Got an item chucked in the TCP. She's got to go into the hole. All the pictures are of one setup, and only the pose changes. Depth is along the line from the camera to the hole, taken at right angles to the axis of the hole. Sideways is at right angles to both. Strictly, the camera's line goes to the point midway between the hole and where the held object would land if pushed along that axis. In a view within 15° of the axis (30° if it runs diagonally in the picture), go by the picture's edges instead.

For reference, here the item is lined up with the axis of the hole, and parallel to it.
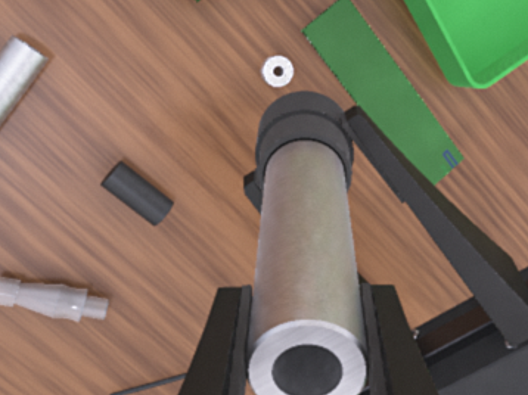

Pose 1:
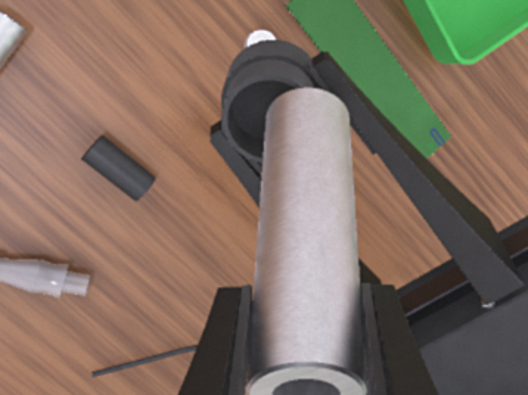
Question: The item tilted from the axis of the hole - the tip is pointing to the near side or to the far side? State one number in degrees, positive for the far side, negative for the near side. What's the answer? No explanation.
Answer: -19
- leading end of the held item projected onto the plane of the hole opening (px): (307, 112)

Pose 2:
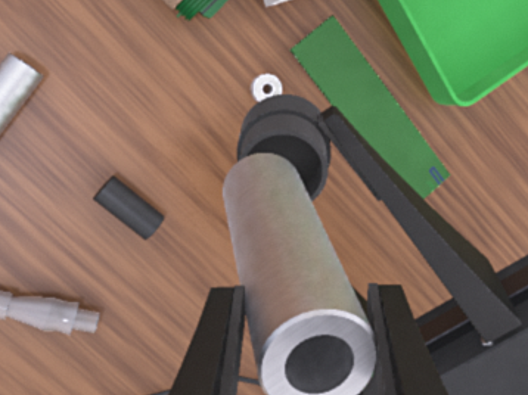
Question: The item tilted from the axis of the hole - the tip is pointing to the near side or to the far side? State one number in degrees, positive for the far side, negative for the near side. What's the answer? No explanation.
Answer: 2
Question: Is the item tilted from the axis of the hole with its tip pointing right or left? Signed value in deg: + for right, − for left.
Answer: -10
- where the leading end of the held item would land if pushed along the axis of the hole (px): (264, 174)

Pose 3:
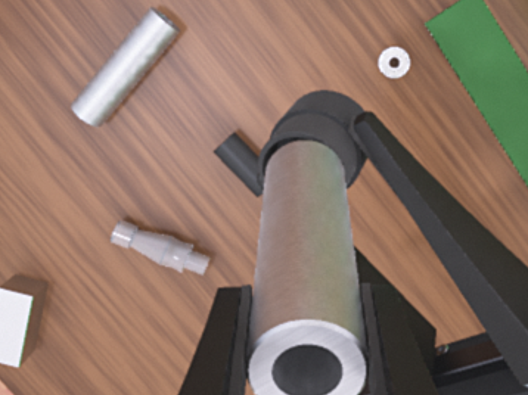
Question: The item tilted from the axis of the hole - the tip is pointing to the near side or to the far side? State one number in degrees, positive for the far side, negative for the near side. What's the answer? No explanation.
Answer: 11
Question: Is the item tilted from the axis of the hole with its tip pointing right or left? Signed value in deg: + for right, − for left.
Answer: -15
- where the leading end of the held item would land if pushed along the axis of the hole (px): (308, 170)

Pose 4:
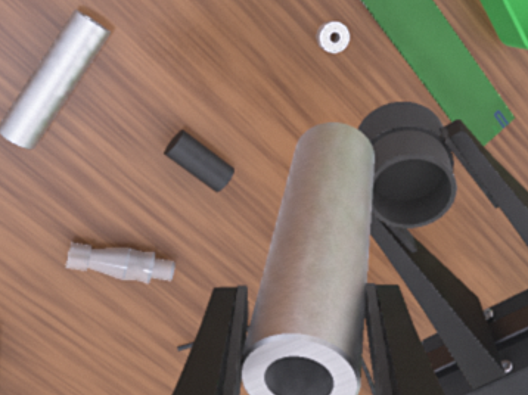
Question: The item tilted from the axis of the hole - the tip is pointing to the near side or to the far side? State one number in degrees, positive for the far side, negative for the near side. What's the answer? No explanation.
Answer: 2
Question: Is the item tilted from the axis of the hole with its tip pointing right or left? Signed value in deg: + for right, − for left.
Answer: 6
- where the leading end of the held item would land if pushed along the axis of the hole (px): (334, 150)

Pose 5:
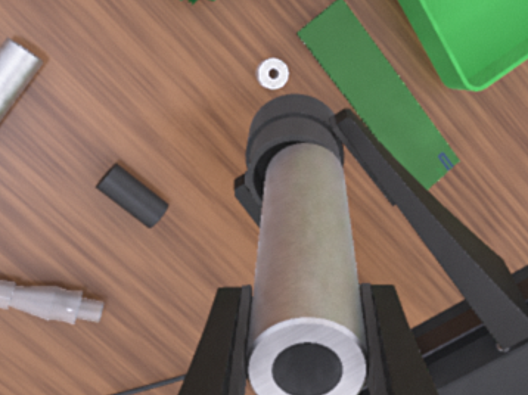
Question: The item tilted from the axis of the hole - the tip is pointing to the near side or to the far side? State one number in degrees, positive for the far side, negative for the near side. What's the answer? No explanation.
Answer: 1
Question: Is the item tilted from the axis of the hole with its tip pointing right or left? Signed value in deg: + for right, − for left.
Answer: 0
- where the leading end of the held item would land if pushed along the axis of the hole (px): (304, 178)

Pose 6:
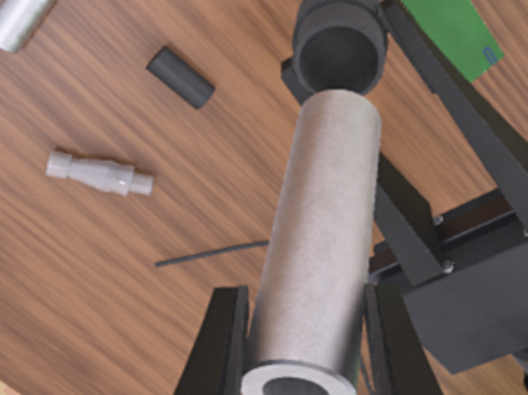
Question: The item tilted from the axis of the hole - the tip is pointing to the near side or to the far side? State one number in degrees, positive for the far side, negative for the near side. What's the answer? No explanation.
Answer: -10
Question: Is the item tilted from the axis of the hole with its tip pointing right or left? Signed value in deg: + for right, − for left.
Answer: 4
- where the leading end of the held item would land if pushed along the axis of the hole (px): (341, 78)

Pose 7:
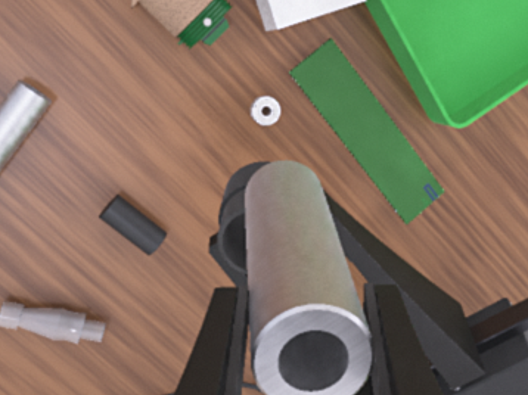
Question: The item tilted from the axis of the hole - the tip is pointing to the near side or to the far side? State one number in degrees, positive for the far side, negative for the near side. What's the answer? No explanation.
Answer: 7
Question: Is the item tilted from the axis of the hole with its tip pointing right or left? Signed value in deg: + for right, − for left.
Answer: -6
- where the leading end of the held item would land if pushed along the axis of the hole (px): (286, 171)
